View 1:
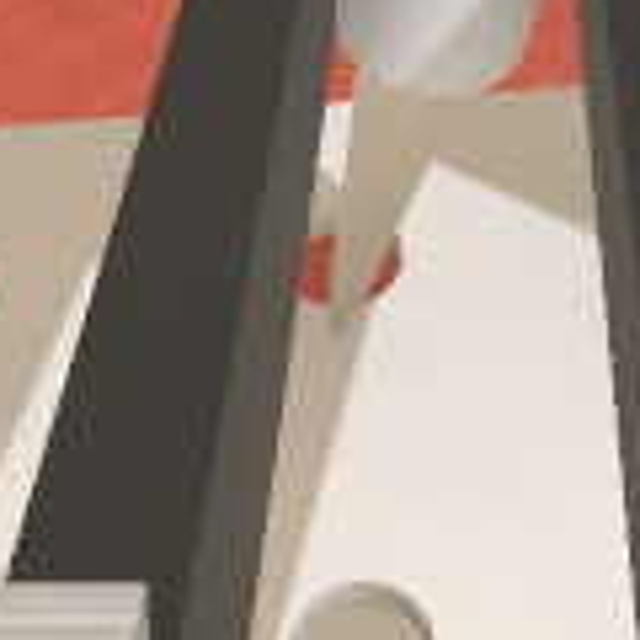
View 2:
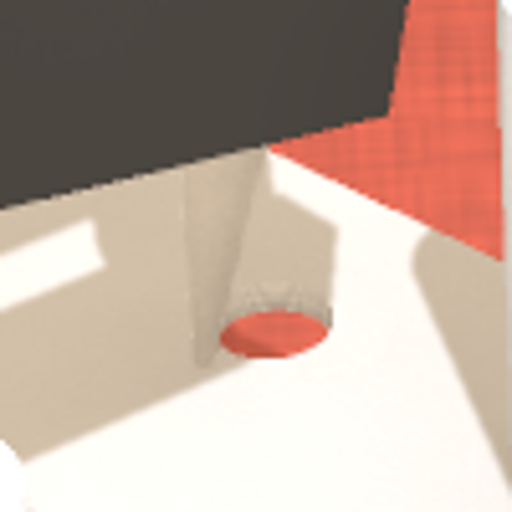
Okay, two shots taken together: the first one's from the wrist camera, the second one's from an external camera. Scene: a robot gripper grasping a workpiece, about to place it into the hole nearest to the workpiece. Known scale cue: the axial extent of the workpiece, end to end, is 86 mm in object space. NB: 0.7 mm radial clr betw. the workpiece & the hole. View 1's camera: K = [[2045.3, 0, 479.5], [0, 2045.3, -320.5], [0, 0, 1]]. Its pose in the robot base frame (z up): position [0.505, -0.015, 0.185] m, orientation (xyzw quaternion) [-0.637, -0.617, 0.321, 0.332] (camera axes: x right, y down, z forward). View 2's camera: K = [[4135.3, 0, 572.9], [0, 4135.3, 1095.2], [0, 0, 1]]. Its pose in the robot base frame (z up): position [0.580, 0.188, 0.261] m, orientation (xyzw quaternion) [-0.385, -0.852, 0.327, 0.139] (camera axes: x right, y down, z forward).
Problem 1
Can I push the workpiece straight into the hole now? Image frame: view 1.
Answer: Not yet. Tilt the workpiece's upper end 13 deg left and 2 deg to the far side, pivoting on its leading end. Move the workpiece 0.8 mm right and 7.9 mm to the far side. Then guide it straight in.
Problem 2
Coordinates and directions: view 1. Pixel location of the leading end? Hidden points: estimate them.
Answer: x=336, y=329
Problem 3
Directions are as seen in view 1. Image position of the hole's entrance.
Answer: x=342, y=256
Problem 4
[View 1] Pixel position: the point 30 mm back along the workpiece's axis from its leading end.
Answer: x=407, y=89
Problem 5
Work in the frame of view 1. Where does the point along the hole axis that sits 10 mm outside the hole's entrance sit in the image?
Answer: x=337, y=179
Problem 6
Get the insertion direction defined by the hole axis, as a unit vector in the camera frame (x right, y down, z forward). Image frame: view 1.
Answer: [0.00, 0.82, 0.57]
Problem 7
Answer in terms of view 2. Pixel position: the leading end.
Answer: x=203, y=359
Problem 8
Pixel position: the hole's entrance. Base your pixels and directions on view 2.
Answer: x=270, y=319
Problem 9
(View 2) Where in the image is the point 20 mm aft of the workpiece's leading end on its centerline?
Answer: x=218, y=191
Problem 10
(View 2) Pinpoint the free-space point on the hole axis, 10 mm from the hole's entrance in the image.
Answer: x=262, y=224
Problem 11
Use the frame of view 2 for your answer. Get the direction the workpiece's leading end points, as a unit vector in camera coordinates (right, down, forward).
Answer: [-0.14, 0.53, 0.84]
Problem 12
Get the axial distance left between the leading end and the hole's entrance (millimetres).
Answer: 0.4 mm
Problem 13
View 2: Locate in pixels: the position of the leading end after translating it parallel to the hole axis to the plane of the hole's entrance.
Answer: x=203, y=362
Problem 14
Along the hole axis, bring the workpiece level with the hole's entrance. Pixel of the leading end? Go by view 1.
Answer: x=336, y=331
